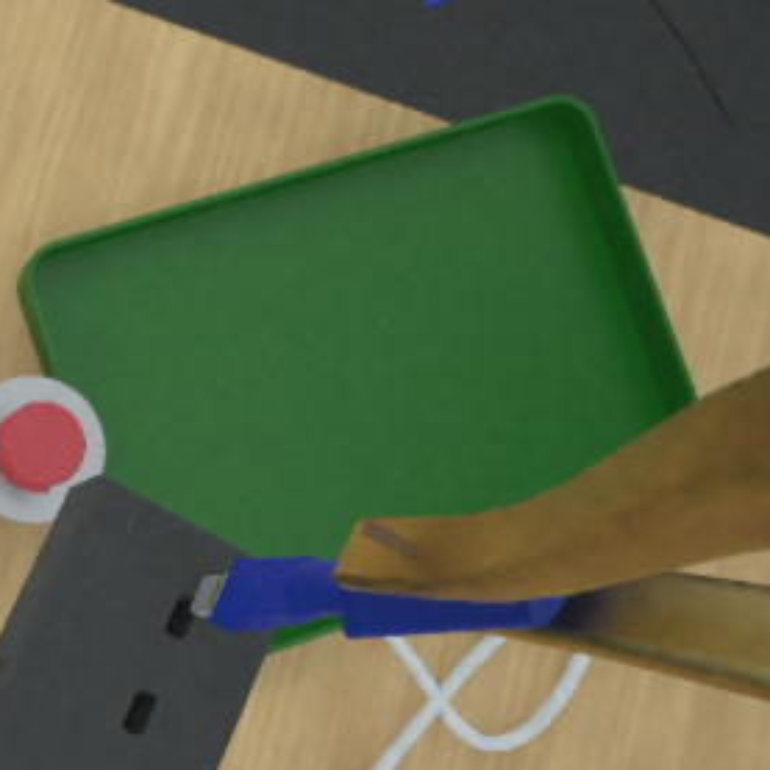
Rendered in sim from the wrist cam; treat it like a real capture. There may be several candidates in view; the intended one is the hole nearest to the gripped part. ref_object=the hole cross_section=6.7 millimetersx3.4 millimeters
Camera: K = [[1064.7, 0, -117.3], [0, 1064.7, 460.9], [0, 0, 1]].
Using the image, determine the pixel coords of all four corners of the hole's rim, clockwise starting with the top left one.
[181, 591], [200, 601], [183, 642], [163, 631]
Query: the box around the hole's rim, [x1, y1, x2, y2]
[163, 591, 200, 642]
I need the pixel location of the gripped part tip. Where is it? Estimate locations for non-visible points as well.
[203, 597]
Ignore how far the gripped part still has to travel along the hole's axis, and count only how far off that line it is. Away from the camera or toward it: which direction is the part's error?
Away from the camera.
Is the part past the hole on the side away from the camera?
Yes
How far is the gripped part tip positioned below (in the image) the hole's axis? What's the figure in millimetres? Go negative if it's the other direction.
-2.6
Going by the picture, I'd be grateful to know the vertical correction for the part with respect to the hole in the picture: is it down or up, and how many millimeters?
Down, 2.6 mm
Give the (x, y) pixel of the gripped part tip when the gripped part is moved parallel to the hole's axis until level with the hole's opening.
[201, 597]
